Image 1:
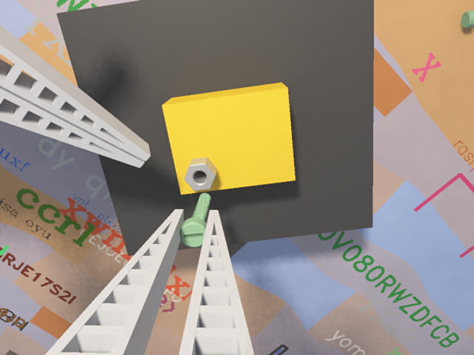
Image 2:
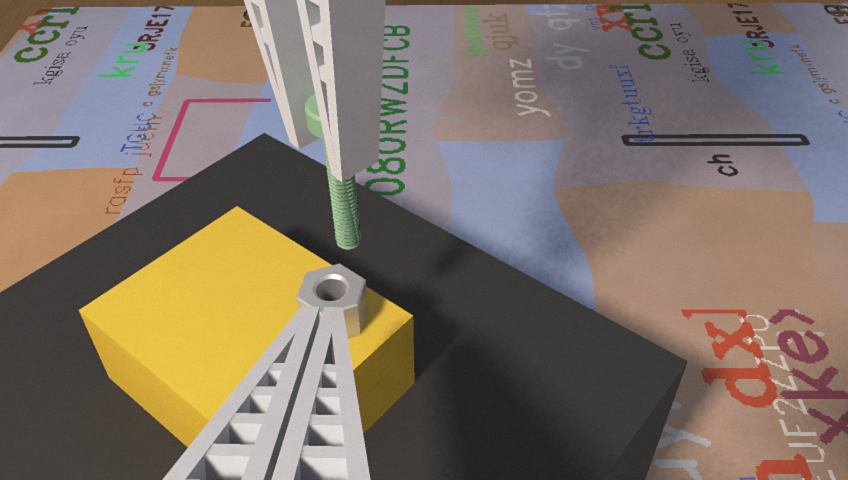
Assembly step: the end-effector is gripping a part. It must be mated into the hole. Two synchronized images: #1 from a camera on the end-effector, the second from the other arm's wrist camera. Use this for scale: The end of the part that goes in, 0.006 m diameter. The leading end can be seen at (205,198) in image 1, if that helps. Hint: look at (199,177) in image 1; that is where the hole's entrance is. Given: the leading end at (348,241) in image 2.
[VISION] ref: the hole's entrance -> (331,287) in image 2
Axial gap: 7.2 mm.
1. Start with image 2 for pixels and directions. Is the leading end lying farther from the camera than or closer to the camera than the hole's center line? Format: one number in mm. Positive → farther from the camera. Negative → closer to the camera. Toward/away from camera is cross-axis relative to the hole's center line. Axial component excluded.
7.4
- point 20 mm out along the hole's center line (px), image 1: (195,193)
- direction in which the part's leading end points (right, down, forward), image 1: [0.03, -0.33, 0.94]
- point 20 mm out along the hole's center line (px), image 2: (323,223)
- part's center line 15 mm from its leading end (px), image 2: (343,193)
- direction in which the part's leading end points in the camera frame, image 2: [0.02, 0.71, 0.71]
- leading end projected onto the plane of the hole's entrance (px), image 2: (350,262)
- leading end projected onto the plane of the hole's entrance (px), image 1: (206,192)

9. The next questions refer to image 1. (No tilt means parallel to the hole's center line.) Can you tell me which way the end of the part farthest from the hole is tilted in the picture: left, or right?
Left

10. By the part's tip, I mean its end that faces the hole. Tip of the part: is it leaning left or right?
Right.
